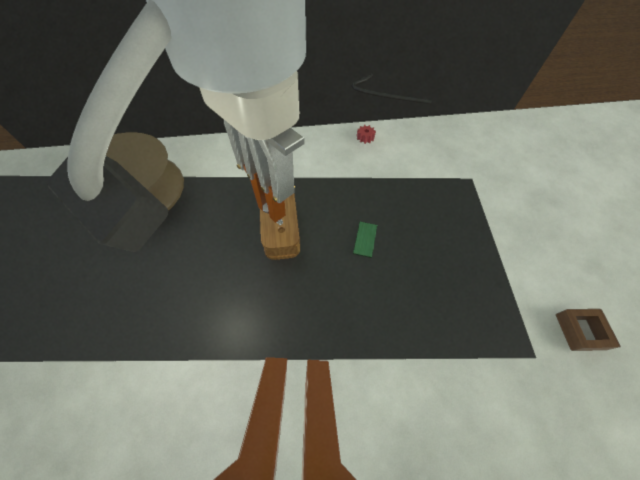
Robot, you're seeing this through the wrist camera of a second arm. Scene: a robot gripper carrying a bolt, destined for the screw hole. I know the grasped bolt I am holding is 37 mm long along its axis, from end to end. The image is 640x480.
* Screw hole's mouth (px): (281, 229)
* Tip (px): (280, 222)
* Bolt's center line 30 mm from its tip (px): (269, 209)
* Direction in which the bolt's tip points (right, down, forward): [0.24, 0.37, 0.90]
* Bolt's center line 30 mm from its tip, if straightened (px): (277, 205)
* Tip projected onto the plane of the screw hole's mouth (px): (281, 226)
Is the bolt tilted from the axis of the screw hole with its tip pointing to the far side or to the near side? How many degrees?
Far side, 5°
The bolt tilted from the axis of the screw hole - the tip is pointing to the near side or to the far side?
Far side
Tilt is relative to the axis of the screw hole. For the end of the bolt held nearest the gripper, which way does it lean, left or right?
left
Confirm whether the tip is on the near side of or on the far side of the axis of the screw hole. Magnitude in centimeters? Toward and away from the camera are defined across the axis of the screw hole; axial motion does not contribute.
Far side, 0.36 cm
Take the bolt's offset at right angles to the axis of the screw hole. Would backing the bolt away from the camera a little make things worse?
Yes
